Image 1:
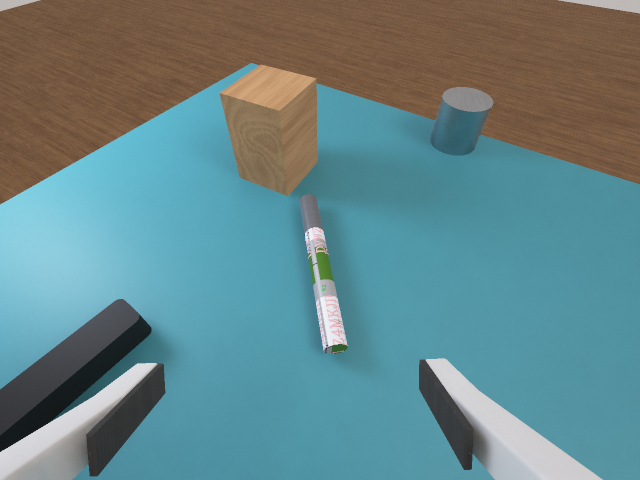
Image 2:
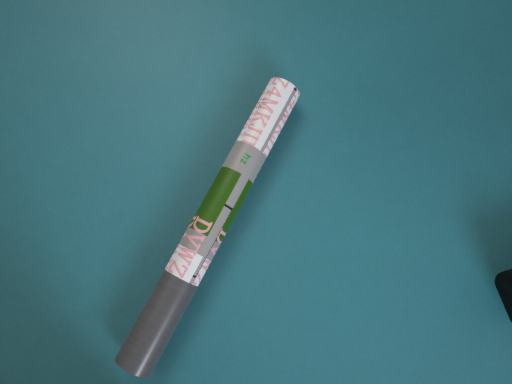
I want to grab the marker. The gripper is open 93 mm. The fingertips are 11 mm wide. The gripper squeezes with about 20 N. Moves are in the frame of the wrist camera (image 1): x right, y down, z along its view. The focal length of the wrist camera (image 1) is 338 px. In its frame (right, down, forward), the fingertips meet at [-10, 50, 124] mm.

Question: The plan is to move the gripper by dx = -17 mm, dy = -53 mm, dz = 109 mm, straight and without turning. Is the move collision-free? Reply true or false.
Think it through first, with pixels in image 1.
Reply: Path of the gripper's tip: [292, 376] to [280, 235]
Height above the table: 96 mm to 46 mm
Nothing is in the way.
Answer: true
